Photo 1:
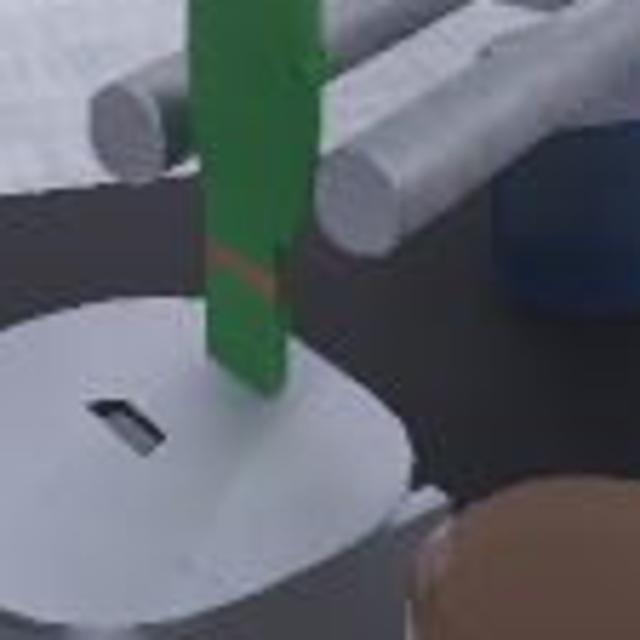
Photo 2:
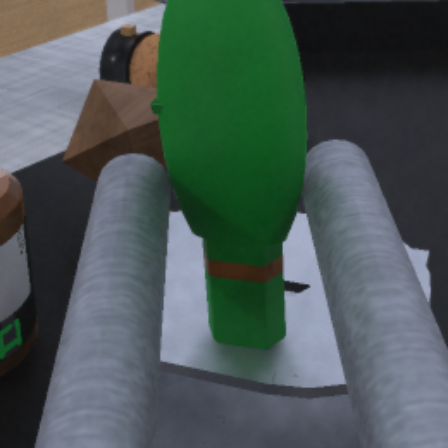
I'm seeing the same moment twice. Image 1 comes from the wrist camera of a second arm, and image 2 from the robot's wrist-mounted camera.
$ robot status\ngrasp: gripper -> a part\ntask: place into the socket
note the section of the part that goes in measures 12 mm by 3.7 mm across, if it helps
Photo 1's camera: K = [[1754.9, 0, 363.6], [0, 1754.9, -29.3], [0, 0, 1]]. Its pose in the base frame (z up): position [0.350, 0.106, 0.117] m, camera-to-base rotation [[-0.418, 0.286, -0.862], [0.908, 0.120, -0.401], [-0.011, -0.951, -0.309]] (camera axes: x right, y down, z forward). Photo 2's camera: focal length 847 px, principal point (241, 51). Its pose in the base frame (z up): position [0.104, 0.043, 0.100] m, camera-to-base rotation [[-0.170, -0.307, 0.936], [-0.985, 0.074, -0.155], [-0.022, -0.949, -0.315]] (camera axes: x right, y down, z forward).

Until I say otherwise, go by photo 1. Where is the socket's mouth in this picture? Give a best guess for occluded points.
(129, 423)
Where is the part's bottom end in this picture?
(251, 373)
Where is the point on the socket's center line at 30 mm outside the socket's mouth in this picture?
(112, 148)
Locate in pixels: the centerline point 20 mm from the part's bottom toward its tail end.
(252, 199)
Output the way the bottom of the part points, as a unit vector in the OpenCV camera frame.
[-0.02, 0.95, 0.31]
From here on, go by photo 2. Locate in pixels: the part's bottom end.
(244, 338)
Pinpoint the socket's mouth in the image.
(272, 285)
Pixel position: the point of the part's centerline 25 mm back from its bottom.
(235, 188)
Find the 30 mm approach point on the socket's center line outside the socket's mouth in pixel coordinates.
(270, 115)
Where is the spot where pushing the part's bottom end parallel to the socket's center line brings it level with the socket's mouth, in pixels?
(244, 340)
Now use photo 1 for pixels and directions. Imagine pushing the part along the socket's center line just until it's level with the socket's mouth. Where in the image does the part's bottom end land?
(251, 375)
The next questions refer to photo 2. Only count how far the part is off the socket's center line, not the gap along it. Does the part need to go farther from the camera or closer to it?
Farther from the camera, by 14 mm.
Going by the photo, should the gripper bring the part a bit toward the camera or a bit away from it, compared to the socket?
A bit away from the camera, 14 mm.
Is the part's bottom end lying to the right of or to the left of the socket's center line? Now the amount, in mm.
left, 4 mm
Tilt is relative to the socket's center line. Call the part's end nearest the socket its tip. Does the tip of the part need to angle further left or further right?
Further left
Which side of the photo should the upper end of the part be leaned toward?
The right.
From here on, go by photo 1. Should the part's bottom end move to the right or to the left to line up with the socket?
left
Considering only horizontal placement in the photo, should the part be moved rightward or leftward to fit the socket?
It should be moved leftward.
